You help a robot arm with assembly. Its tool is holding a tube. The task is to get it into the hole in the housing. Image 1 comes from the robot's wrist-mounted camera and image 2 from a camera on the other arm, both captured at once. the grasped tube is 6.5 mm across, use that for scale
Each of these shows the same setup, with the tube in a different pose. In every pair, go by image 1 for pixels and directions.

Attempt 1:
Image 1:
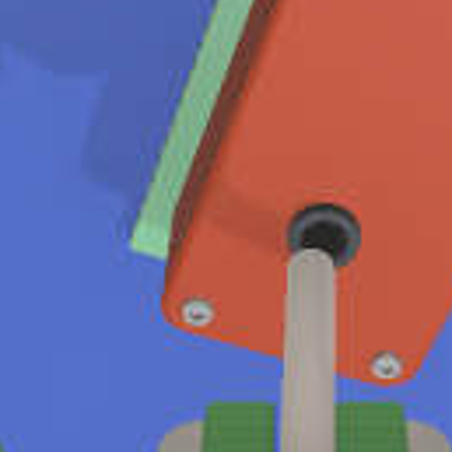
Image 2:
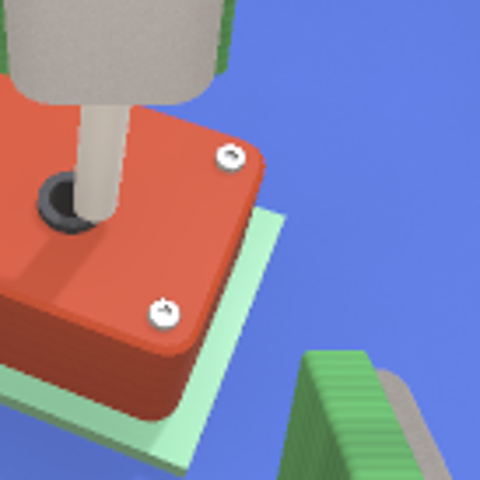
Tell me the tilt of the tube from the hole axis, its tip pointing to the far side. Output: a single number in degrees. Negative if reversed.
0

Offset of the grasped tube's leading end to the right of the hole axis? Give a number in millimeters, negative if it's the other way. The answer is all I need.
-1.9

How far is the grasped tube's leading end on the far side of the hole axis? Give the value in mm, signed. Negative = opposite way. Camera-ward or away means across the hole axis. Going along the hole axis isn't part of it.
3.3

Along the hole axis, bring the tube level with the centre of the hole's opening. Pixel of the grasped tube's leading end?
(310,260)

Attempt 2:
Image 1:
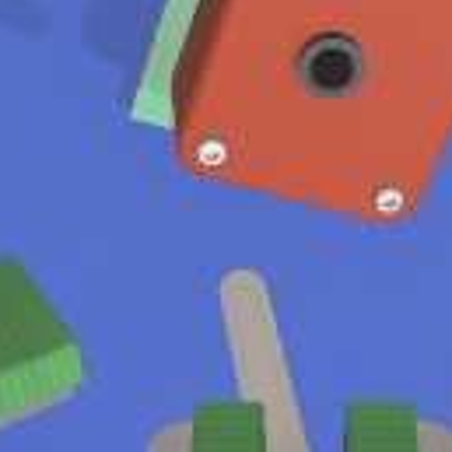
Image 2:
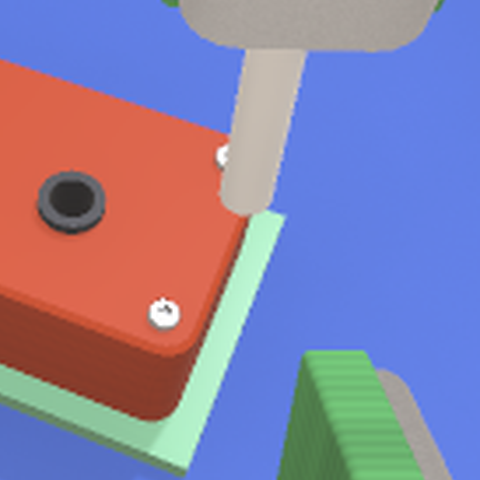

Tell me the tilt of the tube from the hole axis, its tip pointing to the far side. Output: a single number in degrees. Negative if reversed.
1

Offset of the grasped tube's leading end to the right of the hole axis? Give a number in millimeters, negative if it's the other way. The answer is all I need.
-19.0

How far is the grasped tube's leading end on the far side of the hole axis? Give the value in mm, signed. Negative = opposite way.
18.0

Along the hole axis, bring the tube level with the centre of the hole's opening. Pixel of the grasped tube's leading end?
(230,194)

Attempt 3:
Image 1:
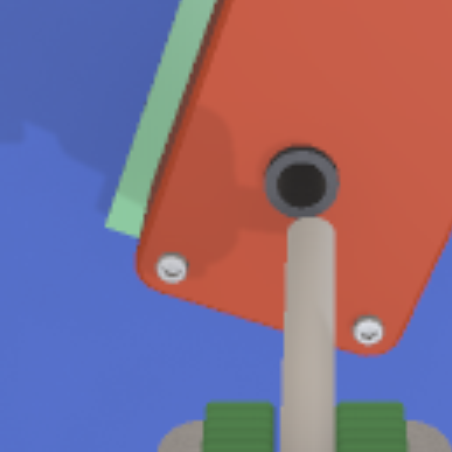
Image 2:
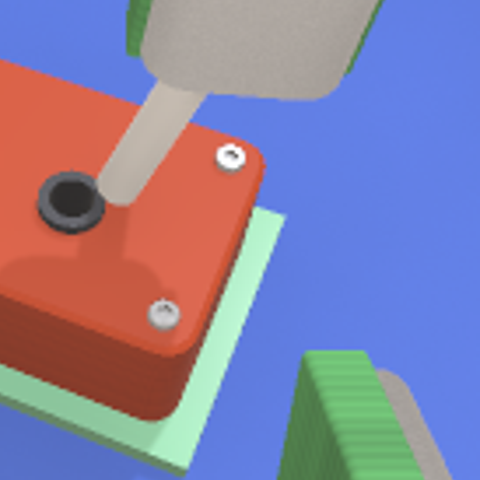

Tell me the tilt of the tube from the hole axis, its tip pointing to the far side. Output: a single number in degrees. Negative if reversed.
-15

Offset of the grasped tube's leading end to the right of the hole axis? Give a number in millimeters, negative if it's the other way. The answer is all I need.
1.3

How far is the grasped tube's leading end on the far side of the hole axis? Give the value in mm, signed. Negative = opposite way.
6.6

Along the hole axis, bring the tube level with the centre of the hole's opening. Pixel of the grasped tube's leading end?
(310,228)
